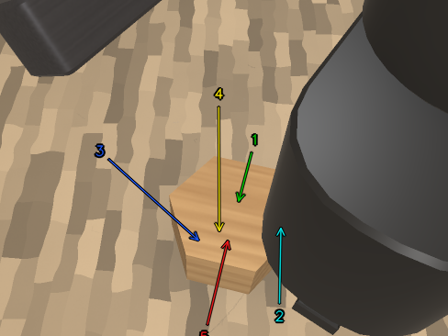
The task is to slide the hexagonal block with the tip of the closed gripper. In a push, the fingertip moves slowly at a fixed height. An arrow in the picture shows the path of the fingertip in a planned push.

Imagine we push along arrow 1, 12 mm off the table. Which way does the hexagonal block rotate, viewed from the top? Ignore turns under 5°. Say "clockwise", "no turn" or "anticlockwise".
no turn
